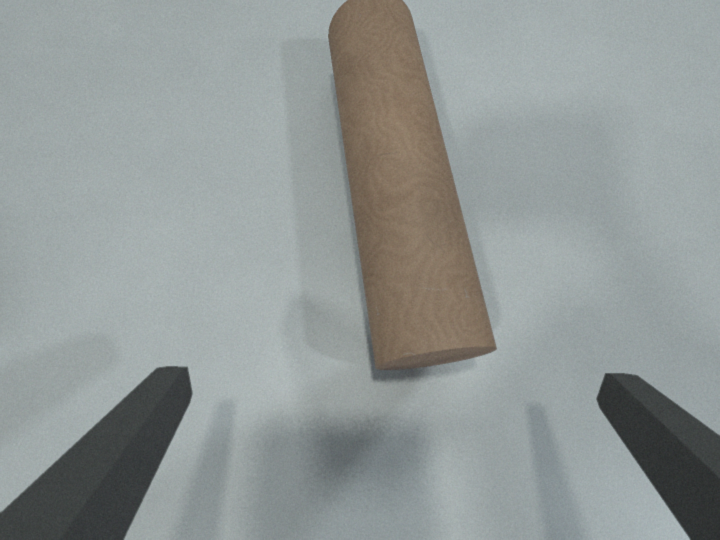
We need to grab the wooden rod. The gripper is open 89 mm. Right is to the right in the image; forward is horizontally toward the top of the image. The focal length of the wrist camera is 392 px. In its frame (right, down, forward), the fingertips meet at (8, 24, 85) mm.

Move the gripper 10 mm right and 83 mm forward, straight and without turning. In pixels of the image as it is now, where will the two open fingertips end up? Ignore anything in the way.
(270, 84) and (573, 93)

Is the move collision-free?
Yes.

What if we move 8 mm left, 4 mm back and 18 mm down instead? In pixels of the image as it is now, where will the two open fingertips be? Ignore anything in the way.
(181, 404) and (530, 409)

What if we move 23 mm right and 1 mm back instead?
(295, 383) and (703, 389)
